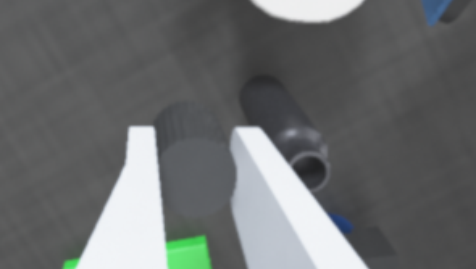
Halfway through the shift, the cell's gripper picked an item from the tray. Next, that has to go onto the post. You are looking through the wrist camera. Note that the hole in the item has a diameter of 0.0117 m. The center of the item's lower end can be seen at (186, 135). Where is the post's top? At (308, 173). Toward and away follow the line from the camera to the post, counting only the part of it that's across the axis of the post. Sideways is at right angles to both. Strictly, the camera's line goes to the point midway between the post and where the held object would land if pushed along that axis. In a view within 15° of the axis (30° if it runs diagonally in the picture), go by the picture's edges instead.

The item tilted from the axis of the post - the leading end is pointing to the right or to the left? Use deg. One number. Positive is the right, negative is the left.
-1
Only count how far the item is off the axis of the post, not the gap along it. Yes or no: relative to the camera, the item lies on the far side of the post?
No
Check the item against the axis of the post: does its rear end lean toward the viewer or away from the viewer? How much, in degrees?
0 degrees
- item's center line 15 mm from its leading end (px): (190, 155)
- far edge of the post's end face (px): (315, 192)
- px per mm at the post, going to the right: 4.1
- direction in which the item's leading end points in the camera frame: [0.01, -0.28, 0.96]
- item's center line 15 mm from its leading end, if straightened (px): (189, 155)
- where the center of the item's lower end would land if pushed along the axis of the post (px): (185, 130)
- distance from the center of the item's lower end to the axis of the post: 32.4 mm
